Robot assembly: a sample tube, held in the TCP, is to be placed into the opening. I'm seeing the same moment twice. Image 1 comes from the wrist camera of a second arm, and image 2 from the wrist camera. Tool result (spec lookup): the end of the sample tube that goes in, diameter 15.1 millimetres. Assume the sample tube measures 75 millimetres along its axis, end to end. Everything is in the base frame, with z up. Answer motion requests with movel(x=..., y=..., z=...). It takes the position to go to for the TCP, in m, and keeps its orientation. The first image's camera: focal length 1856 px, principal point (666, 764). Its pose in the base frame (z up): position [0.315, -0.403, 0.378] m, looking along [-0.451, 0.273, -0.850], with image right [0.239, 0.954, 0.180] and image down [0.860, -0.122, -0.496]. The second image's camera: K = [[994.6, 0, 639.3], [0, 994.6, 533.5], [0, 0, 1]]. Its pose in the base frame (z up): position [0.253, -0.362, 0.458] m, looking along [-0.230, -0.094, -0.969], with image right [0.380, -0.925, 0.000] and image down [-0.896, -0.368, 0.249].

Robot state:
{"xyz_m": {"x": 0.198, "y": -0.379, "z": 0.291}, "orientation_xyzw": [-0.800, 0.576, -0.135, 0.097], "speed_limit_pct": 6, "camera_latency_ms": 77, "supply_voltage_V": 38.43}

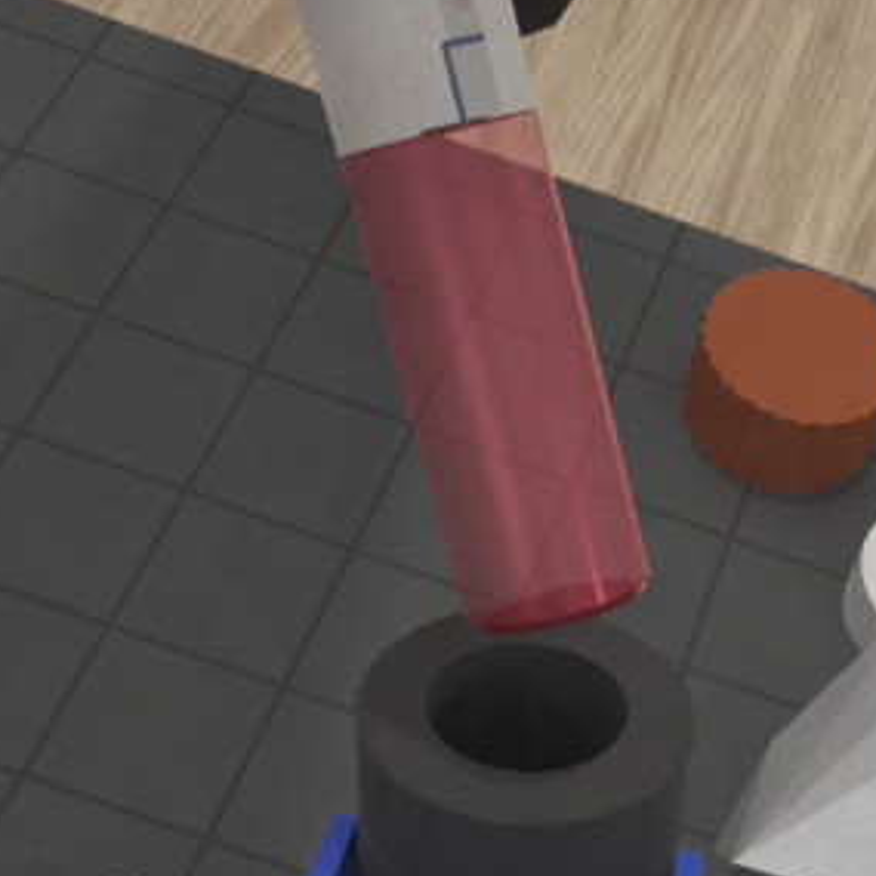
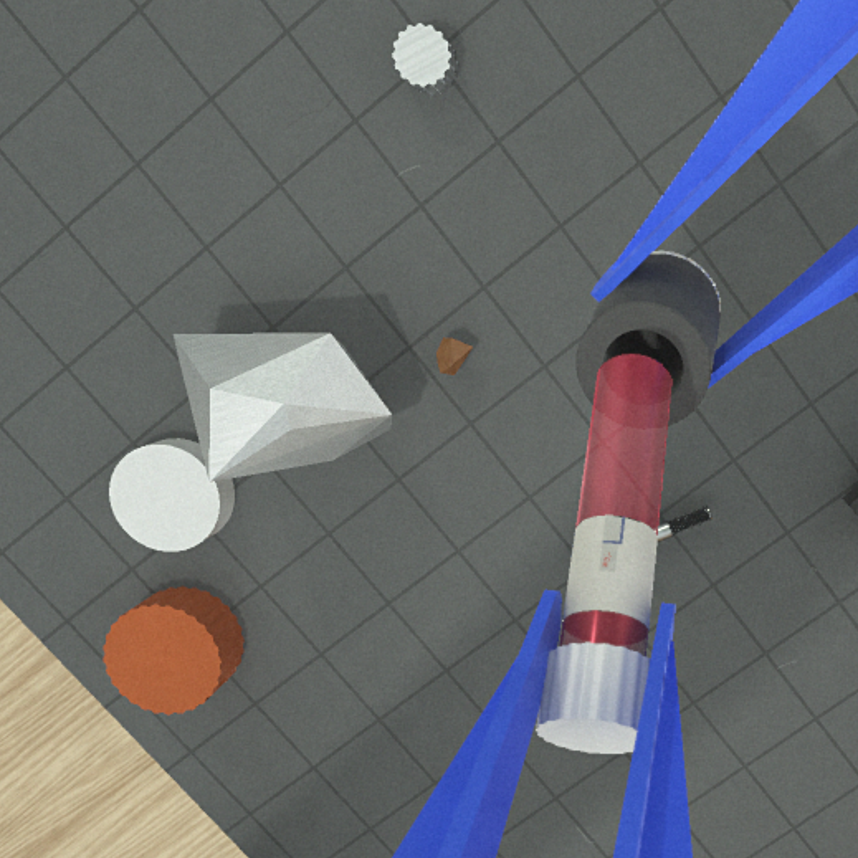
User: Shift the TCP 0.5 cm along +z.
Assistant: movel(x=0.198, y=-0.379, z=0.296)
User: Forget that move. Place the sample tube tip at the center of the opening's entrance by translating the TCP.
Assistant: movel(x=0.199, y=-0.380, z=0.278)
